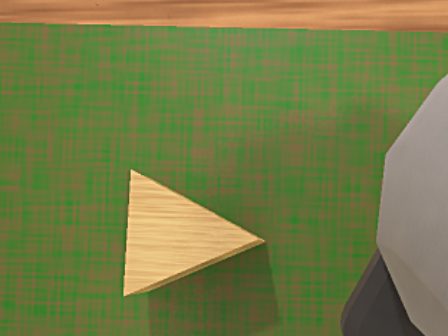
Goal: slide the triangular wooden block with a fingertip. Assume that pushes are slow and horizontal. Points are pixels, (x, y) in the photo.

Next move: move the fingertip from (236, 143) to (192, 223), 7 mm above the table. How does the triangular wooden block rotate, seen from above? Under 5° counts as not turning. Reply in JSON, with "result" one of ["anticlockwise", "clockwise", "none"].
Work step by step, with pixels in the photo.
In the photo, it goes mostly down.
The center of mass is at (180, 236). Projected to the push's height, it's at (186, 237).
The push's line passes through the center of mass.
Pushing down, through the center of mass, slides it with almost no turn.
Answer: {"result": "none"}
